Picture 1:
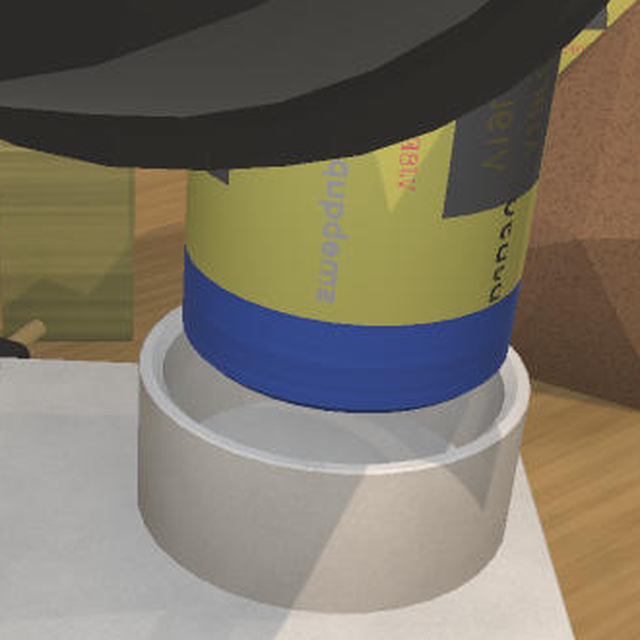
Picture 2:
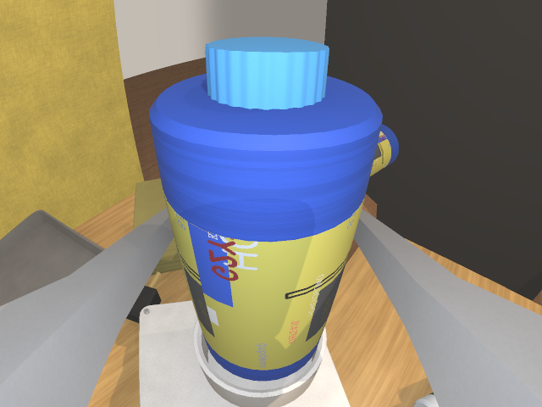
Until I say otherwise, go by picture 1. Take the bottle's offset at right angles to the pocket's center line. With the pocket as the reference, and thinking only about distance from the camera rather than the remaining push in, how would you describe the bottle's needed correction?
Further from the camera
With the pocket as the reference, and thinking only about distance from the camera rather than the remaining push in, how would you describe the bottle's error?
Closer to the camera than the target
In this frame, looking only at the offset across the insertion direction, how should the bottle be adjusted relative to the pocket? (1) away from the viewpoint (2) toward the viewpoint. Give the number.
1
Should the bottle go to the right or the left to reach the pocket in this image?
The left
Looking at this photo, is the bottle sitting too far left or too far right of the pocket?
It's sitting too far right.
